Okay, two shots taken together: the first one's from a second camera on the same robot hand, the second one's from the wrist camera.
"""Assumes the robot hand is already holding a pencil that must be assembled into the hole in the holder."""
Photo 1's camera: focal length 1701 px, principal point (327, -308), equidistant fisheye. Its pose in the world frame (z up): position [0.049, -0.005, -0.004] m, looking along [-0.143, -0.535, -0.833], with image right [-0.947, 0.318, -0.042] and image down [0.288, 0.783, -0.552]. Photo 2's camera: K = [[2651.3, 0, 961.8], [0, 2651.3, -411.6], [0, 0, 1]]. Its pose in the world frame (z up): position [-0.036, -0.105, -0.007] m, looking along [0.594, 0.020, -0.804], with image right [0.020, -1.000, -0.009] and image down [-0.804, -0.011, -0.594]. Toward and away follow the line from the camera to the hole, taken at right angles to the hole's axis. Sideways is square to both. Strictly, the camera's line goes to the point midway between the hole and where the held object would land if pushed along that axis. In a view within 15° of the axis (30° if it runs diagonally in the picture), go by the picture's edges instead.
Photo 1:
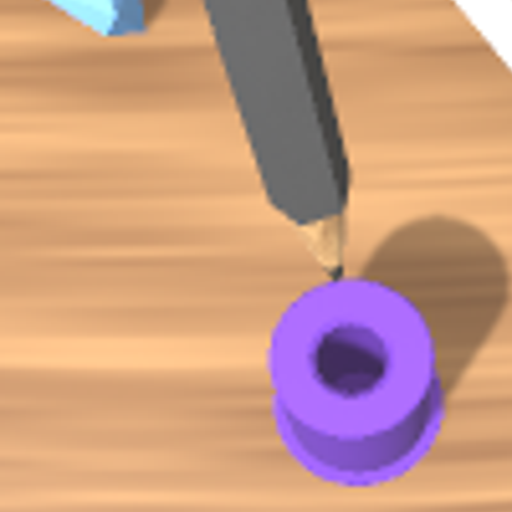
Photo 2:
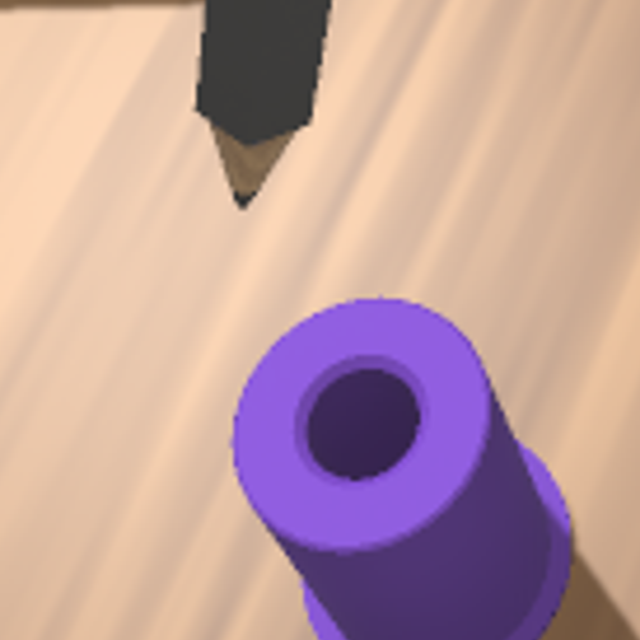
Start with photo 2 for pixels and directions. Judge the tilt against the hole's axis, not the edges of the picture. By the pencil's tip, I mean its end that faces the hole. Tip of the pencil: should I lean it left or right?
Right.
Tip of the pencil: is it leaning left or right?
Left.
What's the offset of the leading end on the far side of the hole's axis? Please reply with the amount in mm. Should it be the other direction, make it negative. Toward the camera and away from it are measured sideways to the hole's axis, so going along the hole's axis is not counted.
+0.2
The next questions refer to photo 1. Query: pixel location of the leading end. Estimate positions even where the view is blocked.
(337, 279)
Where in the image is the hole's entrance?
(351, 357)
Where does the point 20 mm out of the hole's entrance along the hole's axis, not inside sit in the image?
(346, 326)
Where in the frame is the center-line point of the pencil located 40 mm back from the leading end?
(276, 71)
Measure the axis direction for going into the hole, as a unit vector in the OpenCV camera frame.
[0.04, 0.55, 0.83]
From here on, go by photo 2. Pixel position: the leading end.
(242, 203)
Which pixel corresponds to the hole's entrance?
(361, 420)
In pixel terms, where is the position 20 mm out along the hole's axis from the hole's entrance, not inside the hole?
(313, 334)
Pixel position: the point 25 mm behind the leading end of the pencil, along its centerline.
(263, 48)
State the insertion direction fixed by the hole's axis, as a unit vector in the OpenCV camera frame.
[0.01, 0.59, 0.80]
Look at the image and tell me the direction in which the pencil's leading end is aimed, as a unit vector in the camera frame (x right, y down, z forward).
[-0.26, 0.58, 0.77]
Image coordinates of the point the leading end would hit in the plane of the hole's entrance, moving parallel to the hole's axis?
(362, 417)
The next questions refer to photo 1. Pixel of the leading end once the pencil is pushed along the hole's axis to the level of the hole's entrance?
(349, 357)
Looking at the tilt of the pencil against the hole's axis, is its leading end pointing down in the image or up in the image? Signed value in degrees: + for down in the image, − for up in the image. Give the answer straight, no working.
+15
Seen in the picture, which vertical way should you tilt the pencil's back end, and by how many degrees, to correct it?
Down, 15°
